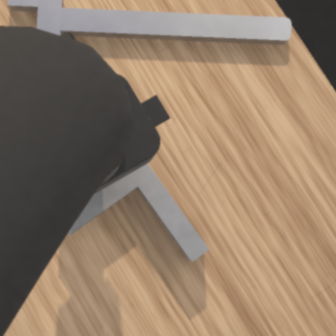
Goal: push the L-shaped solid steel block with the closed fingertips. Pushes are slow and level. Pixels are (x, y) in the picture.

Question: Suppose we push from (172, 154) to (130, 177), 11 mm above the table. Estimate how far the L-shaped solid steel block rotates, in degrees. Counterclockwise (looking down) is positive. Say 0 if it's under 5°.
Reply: 20
